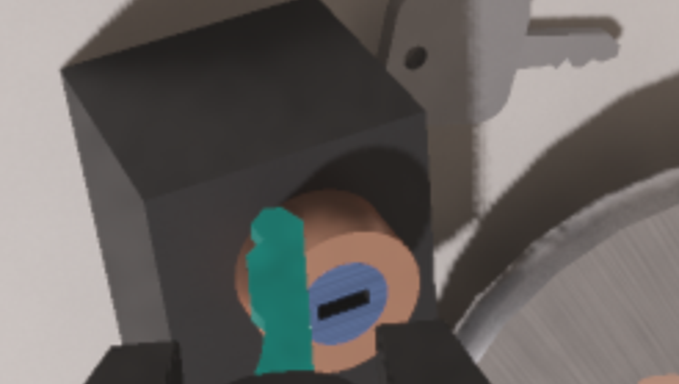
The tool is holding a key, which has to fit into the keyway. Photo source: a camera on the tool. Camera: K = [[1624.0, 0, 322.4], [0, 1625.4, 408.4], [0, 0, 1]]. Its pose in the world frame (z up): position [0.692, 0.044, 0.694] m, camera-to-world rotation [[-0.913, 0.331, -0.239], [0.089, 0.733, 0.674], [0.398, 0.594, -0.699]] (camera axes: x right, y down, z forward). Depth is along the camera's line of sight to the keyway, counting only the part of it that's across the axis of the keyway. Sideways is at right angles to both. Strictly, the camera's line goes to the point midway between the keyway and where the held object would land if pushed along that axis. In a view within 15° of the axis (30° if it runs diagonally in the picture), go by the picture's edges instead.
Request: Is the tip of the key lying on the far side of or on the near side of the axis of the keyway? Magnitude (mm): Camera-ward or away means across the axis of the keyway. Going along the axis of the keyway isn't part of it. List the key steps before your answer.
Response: Tip at [273, 215], keyway at [343, 304]
Gap along the axis ≈ 5.6 mm
Pushed straight in, it lands at [255, 191]
Its miss has a component of 142.6 px to the near side
Scale that way ≈ 6.0 px/mm
Offset = 142.6 / 6.0 = 23.8 mm
So: 23.8 mm to the near side
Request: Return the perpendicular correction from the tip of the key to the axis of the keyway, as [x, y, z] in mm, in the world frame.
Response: [-9.8, 21.6, 0.0]
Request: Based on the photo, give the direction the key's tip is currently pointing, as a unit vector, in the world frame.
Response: [-0.35, -0.01, -0.94]
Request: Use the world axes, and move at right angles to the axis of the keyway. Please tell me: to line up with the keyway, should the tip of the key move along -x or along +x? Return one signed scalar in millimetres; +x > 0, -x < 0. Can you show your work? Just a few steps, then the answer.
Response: Move right ≈ 0.4 mm, along [-0.92, -0.40, 0.00]
Move to the far side ≈ 23.7 mm, along [-0.40, 0.92, 0.00]
x: 0.4 × -0.92 + 23.7 × -0.4 = -9.8 mm
So: -9.8
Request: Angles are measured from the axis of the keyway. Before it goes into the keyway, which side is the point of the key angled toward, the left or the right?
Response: It's angled toward the right.
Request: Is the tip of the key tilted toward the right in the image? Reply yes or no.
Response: yes
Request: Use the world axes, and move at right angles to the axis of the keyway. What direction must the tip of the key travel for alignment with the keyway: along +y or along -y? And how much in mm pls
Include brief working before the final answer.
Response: Move right ≈ 0.4 mm, along [-0.92, -0.40, 0.00]
Move to the far side ≈ 23.7 mm, along [-0.40, 0.92, 0.00]
y: 0.4 × -0.4 + 23.7 × 0.92 = 21.6 mm
So: 21.6 mm +y
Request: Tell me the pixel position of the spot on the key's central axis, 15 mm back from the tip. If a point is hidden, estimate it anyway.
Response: [277, 294]
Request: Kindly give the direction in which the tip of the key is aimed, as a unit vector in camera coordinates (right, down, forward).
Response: [-0.05, -0.68, 0.73]
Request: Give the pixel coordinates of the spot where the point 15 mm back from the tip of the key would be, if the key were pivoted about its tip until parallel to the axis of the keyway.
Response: [323, 283]
